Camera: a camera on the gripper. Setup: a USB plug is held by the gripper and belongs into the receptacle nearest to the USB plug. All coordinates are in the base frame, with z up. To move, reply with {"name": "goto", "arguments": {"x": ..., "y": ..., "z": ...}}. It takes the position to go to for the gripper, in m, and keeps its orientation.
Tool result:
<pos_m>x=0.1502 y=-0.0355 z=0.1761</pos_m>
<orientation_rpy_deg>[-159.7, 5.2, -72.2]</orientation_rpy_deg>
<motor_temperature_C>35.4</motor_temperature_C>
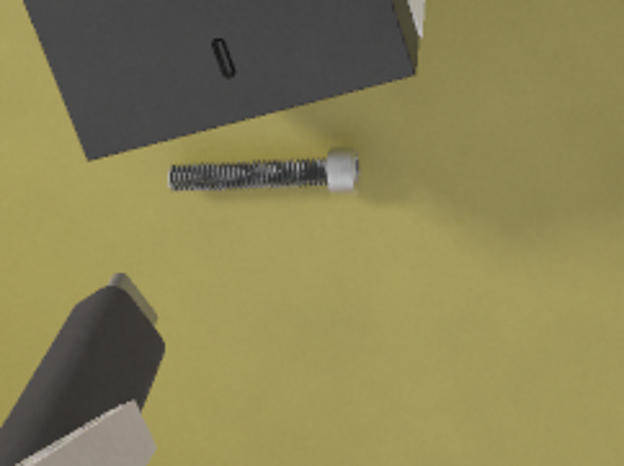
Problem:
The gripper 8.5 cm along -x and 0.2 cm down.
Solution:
{"name": "goto", "arguments": {"x": 0.0652, "y": -0.0355, "z": 0.1741}}
